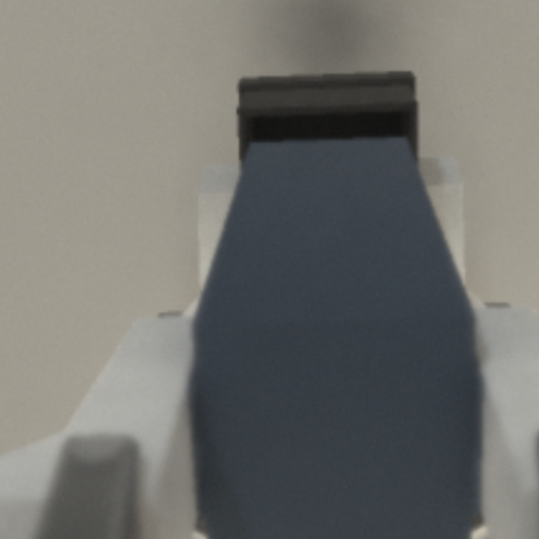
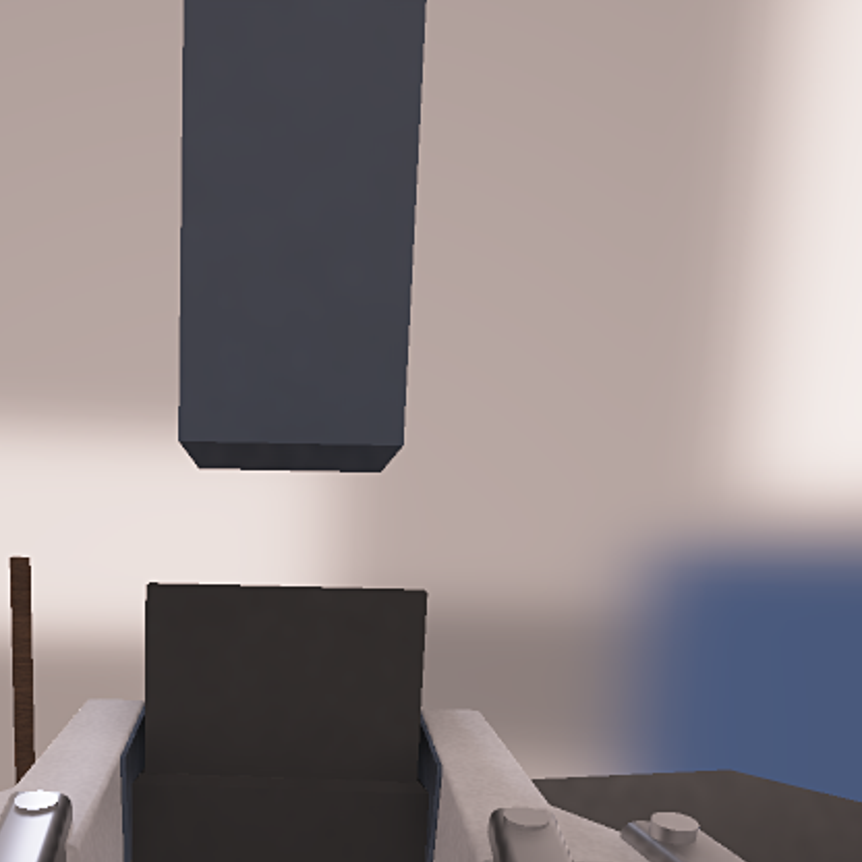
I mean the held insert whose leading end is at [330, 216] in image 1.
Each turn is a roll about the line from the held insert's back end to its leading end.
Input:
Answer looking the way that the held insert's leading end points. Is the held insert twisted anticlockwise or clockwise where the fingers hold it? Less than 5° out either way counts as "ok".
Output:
ok

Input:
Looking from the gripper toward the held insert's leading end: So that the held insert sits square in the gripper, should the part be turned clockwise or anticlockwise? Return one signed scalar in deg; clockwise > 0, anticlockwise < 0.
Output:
0
